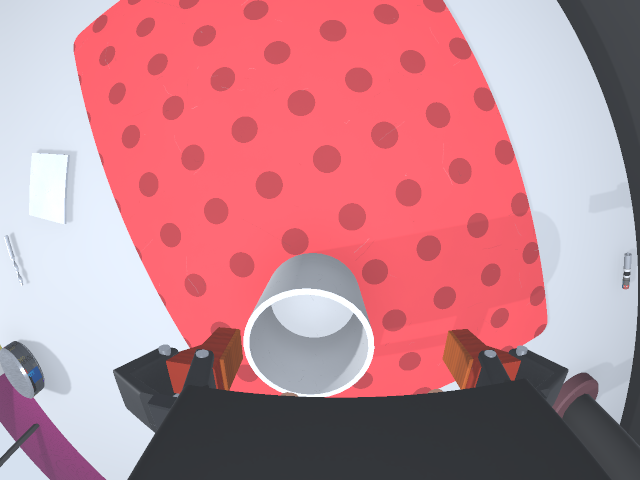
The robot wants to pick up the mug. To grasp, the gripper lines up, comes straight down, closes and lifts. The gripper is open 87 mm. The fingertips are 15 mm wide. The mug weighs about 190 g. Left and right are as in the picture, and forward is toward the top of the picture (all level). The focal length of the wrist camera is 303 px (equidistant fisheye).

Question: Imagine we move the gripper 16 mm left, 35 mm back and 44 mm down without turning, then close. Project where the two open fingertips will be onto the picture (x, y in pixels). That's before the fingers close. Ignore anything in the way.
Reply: (240, 354) and (384, 358)

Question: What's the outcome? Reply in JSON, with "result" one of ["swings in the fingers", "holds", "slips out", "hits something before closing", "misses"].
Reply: {"result": "holds"}

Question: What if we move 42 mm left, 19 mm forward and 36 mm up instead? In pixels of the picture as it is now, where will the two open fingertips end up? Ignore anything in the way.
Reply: (99, 334) and (359, 361)

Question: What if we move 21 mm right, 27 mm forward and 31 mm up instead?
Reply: (275, 323) and (538, 315)
